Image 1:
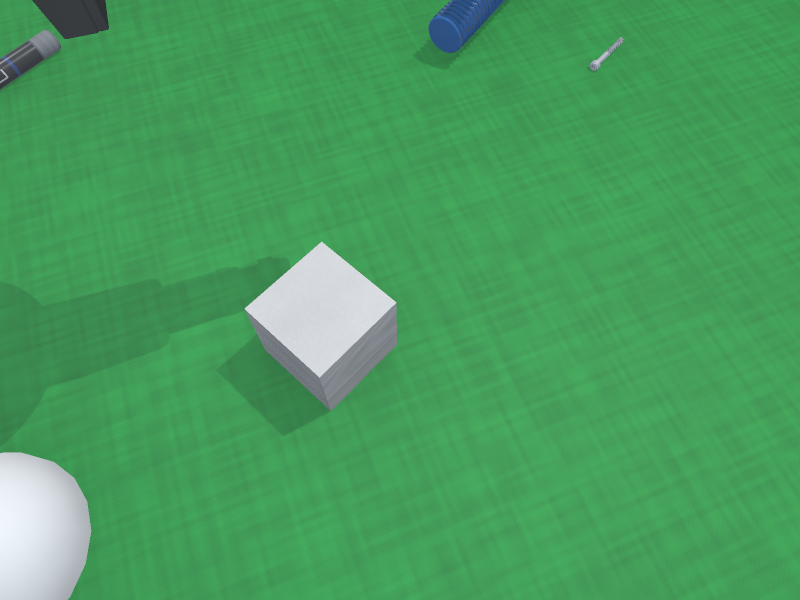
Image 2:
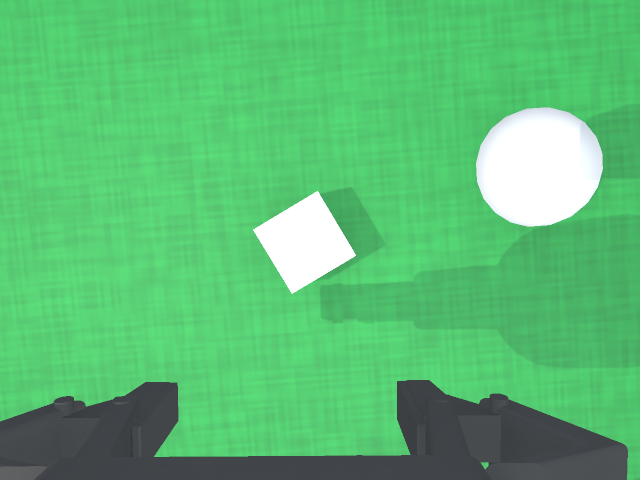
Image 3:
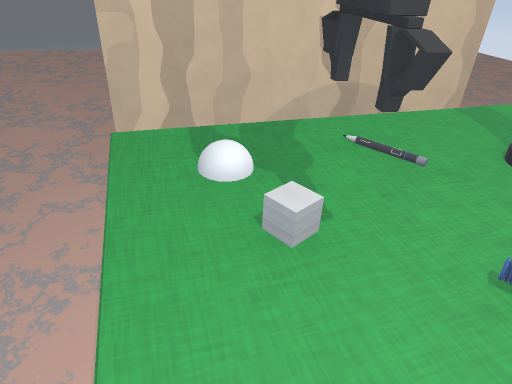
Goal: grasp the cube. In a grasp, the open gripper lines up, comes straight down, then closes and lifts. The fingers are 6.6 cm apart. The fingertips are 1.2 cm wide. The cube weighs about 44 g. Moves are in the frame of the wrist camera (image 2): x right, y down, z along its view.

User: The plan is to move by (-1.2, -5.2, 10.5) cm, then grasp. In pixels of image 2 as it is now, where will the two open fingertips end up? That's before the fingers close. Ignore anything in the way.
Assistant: (216, 234) and (341, 233)

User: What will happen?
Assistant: A finger hits the cube on the way in.

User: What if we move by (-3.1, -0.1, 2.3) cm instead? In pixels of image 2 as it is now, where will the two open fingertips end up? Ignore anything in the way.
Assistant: (109, 375) and (296, 374)

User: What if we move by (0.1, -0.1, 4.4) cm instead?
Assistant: (213, 359) and (380, 358)

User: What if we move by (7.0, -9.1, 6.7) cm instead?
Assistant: (381, 146) and (529, 145)
